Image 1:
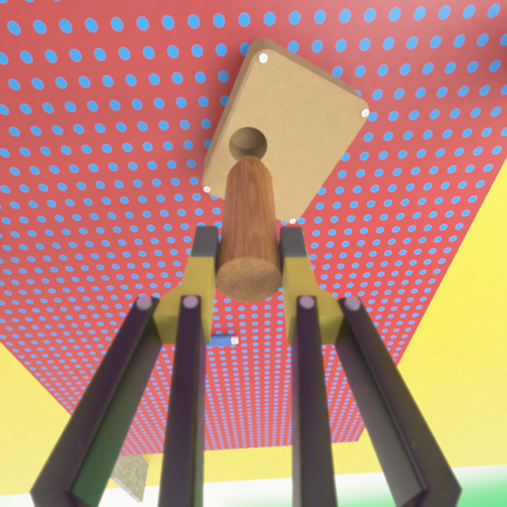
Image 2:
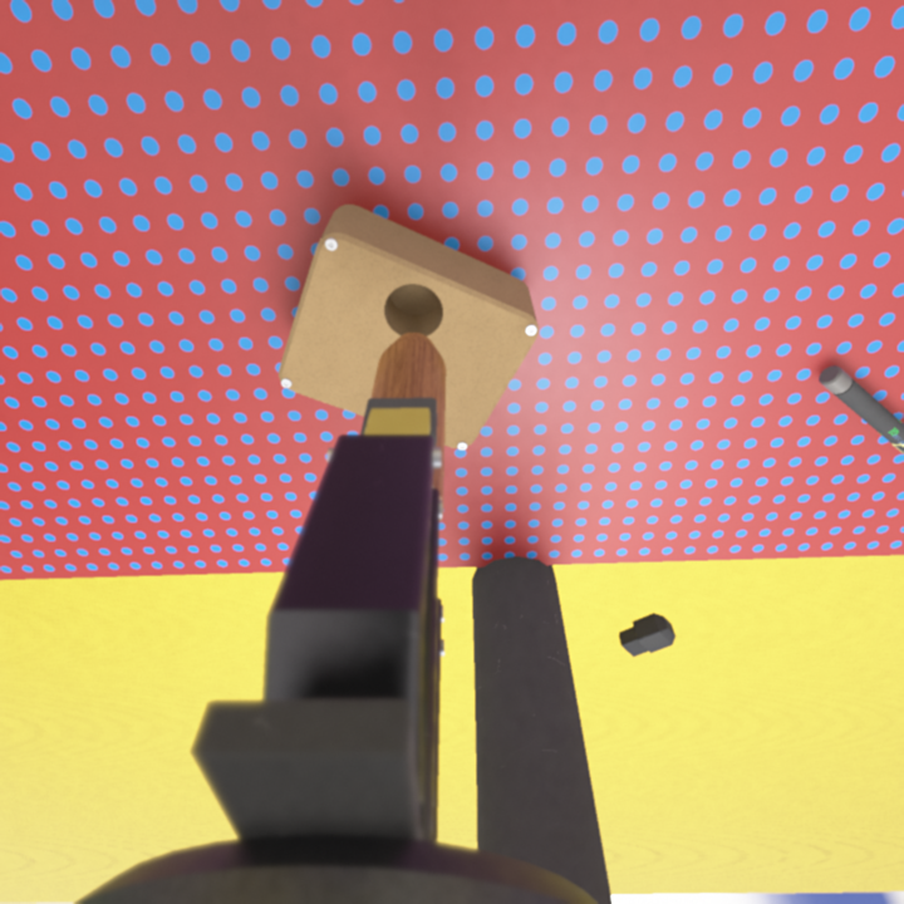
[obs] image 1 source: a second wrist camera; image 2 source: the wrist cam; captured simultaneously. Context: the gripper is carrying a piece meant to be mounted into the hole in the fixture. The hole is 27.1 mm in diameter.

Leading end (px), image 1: (249, 168)
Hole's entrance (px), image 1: (248, 146)
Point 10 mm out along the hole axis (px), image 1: (248, 152)
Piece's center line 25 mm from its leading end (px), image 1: (249, 190)
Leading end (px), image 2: (414, 352)
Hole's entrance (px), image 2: (413, 312)
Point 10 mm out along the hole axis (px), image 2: (412, 322)
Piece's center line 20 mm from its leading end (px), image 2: (411, 376)
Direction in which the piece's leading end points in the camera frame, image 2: [0.00, -0.60, 0.80]
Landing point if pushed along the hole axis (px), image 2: (418, 311)
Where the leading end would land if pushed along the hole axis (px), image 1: (247, 143)
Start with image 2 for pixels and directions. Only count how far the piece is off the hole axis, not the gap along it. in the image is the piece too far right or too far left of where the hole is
too far right
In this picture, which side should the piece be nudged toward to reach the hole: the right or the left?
It should be nudged toward the left.
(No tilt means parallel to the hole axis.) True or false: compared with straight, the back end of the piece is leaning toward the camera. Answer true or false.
true
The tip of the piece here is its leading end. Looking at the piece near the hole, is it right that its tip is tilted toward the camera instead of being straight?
No
